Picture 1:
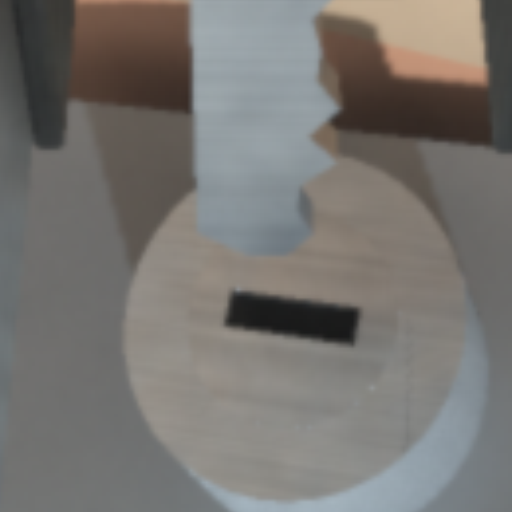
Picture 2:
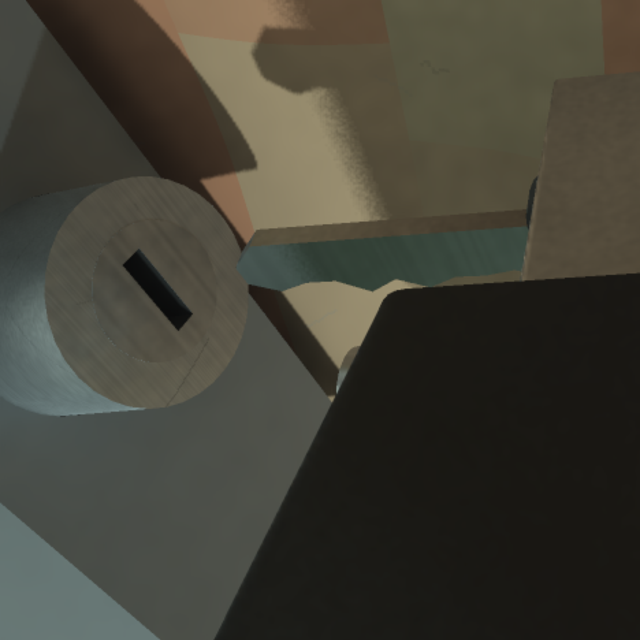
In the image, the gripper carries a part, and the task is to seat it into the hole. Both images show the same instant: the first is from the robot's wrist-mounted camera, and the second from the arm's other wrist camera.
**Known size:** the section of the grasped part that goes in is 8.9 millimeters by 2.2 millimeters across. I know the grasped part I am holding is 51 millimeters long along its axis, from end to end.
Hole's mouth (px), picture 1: (291, 317)
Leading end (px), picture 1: (266, 239)
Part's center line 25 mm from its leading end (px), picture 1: (273, 31)
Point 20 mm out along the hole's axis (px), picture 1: (225, 215)
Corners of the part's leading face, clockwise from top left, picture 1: (246, 224), (287, 224), (287, 255), (246, 255)
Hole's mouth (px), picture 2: (158, 290)
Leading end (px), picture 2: (245, 267)
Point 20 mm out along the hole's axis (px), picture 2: (311, 268)
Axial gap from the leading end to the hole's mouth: 10.3 mm
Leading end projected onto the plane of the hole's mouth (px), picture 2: (170, 278)
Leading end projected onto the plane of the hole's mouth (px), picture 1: (298, 290)
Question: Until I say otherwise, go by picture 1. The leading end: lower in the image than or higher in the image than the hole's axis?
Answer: Higher
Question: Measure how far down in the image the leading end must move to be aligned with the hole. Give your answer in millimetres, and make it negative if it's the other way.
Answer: +1.9
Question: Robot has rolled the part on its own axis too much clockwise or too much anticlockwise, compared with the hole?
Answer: anticlockwise
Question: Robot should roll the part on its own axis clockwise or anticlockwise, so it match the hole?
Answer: clockwise
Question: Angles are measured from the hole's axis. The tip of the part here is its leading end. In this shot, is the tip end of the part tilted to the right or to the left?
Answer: It's tilted to the left.
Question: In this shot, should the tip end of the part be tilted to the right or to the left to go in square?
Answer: It should be tilted to the right.
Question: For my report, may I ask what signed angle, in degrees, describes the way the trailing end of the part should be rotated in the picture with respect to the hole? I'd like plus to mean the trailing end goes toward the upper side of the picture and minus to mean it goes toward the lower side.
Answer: -7°
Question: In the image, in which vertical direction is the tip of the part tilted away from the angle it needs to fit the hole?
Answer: Down
